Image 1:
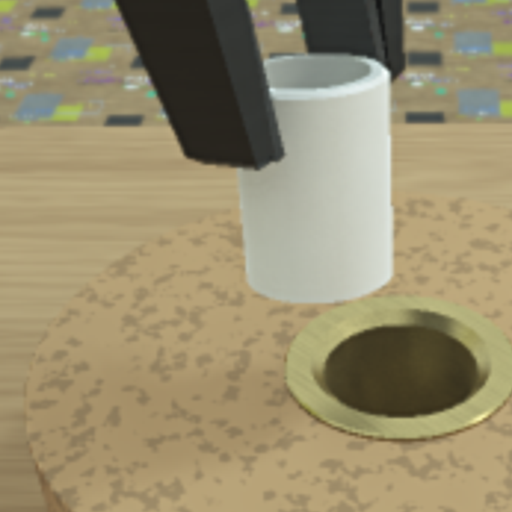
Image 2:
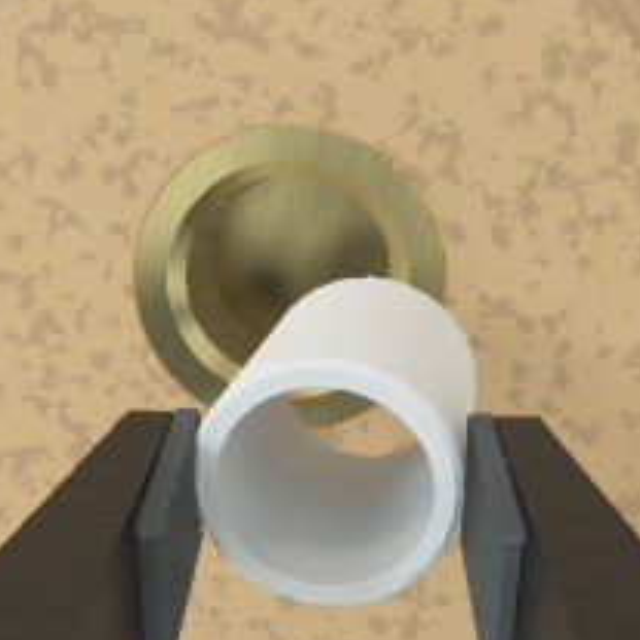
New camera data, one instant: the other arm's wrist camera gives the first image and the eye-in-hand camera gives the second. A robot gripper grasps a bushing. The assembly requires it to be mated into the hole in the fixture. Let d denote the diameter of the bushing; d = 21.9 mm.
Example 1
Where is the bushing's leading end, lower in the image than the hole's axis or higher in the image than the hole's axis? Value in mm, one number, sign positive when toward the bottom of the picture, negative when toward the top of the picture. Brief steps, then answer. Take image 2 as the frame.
Leading end at (368, 378), hole at (287, 280)
Gap along the axis ≈ 19.2 mm
Pushed straight in, it lands at (368, 347)
Its miss has a component of 66.5 px toward the bottom of the picture
Scale that way ≈ 8.14 px/mm
Offset = 66.5 / 8.14 = 8.2 mm
=> 8.2
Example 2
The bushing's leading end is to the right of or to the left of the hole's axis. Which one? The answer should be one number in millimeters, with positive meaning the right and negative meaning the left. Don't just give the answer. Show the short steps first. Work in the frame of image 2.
Leading end at (368, 378), hole at (287, 280)
Gap along the axis ≈ 19.2 mm
Pushed straight in, it lands at (368, 347)
Its miss has a component of 81.2 px to the right
Scale that way ≈ 8.35 px/mm
Offset = 81.2 / 8.35 = 9.7 mm
=> 9.7
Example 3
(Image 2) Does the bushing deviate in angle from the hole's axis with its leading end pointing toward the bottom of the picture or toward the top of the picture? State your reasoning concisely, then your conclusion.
Leading end at (368, 378)
20 mm back along its center line: (341, 446)
If it were straight, that would be at (369, 424)
The difference has a component of 22.9 px toward the bottom of the picture
At about 10.98 px/mm, that's 22.9 / 10.98 = 2.1 mm
Its back end leans asin(2.1 / 20) = 6° that way, so its leading end points toward the top of the picture
=> Up
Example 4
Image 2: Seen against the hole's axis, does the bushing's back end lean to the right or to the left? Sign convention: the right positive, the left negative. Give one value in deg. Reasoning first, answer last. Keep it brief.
Leading end at (368, 378)
20 mm back along its center line: (341, 446)
If it were straight, that would be at (369, 424)
The difference has a component of 27.7 px to the left
At about 11.68 px/mm, that's 27.7 / 11.68 = 2.4 mm
Its back end leans asin(2.4 / 20) = 7° that way, so its leading end points to the right
=> -7
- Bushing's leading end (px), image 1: (319, 272)
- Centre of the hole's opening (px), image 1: (400, 359)
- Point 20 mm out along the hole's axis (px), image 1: (401, 254)
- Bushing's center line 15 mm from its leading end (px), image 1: (314, 176)
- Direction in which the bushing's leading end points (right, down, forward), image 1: [0.05, 0.85, 0.52]
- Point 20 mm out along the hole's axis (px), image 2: (273, 302)
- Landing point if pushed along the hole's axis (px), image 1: (324, 373)
